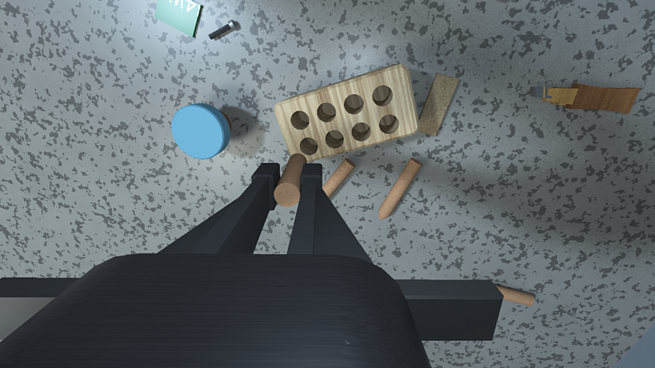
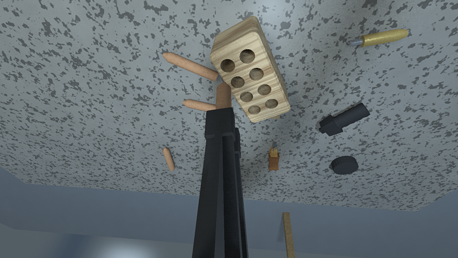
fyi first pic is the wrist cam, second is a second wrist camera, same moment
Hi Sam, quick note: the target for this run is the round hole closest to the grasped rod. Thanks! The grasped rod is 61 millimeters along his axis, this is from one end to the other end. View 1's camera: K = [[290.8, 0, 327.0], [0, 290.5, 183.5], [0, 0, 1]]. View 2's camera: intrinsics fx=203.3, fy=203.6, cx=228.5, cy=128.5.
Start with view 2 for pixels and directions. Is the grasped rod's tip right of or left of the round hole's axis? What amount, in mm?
1 mm left
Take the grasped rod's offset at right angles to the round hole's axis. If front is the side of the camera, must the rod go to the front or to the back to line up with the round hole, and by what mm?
To the back, 1 mm.
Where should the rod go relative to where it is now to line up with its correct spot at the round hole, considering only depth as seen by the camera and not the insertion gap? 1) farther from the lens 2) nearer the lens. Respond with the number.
1
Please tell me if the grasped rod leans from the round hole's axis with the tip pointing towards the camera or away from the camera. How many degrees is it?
5 degrees towards
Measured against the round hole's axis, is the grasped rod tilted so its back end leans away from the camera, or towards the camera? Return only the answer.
away
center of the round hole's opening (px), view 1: (308, 146)
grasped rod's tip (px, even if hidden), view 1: (298, 159)
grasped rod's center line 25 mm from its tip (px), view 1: (294, 170)
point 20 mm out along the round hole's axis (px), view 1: (303, 154)
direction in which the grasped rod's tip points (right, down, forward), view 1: [-0.01, -0.33, 0.94]
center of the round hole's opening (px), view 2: (227, 65)
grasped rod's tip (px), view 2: (223, 83)
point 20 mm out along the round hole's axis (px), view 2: (225, 78)
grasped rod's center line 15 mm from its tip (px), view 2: (223, 96)
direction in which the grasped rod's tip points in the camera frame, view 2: [-0.01, -0.80, 0.60]
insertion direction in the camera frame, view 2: [0.07, -0.73, 0.68]
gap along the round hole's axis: 30 mm
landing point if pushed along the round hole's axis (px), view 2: (226, 64)
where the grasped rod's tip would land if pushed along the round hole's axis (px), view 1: (306, 147)
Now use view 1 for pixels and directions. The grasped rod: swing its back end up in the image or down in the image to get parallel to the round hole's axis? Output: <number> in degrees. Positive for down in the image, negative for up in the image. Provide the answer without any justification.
3
